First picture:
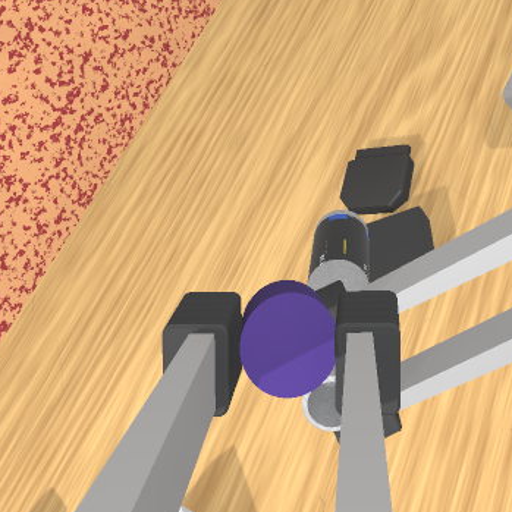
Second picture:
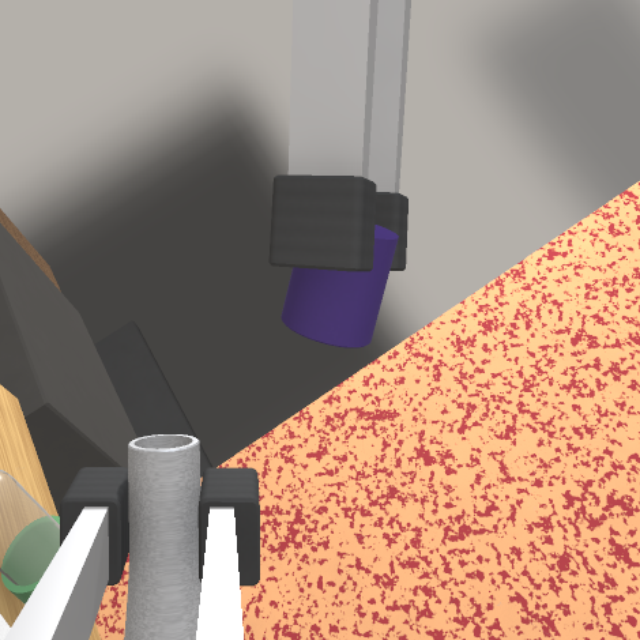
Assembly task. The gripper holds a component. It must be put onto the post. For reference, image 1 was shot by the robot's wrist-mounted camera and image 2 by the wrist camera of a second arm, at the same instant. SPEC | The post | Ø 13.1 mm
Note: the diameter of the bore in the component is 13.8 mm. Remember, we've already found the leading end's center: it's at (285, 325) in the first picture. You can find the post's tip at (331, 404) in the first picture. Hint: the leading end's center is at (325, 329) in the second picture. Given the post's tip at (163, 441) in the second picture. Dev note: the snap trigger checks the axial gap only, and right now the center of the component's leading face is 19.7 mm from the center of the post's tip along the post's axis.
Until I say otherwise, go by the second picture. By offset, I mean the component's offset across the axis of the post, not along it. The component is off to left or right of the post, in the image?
Right
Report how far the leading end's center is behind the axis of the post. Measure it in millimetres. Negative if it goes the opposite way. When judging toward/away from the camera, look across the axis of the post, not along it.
-4
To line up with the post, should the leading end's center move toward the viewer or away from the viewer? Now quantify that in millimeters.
4 mm away
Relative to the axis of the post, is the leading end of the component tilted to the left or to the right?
Left
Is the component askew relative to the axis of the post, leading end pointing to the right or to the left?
Left
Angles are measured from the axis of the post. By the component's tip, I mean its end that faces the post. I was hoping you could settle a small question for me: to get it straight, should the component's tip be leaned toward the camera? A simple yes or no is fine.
Yes
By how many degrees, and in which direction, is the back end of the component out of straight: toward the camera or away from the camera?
15°, toward the camera
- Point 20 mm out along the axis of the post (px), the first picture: (328, 467)
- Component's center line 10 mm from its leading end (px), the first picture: (287, 334)
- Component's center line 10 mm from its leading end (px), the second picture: (338, 276)
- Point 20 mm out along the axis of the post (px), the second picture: (161, 330)
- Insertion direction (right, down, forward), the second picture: [0.03, 0.99, -0.11]
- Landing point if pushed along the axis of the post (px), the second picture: (330, 442)
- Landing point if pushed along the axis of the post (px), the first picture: (293, 277)
